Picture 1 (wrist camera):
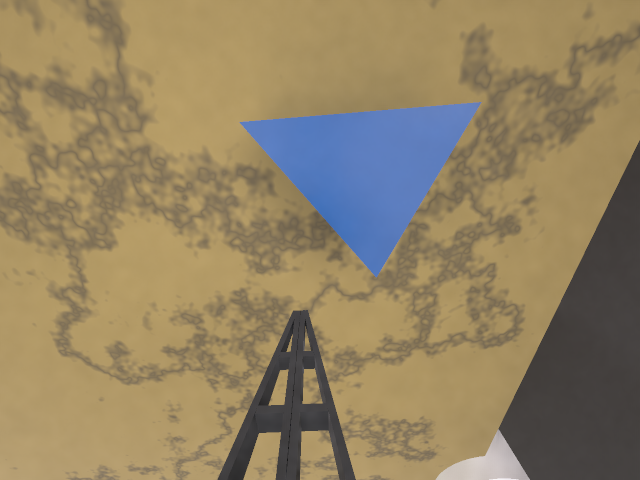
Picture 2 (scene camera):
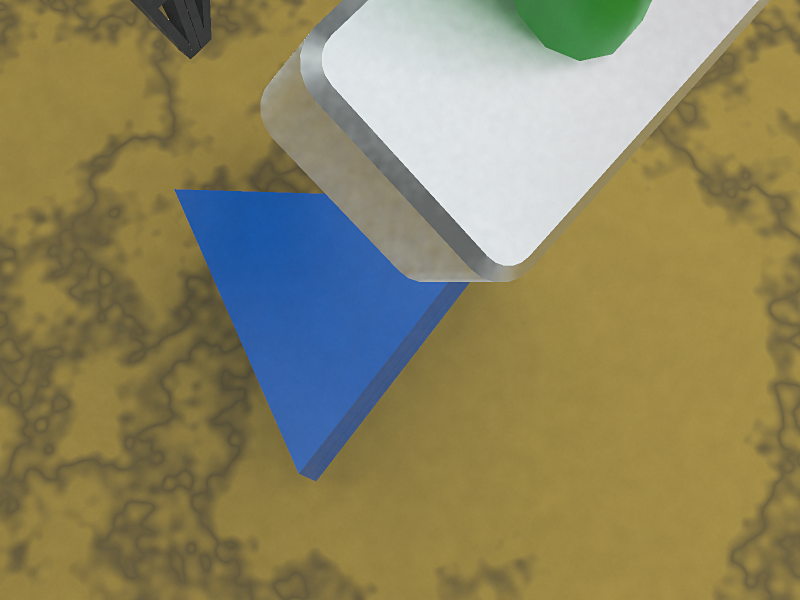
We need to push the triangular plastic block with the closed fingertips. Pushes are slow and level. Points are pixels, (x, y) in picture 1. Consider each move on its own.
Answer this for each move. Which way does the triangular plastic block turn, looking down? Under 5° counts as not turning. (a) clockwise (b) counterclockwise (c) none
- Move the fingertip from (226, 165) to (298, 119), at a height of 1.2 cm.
a
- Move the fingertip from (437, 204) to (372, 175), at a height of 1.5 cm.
c
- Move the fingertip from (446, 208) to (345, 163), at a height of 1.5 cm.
c
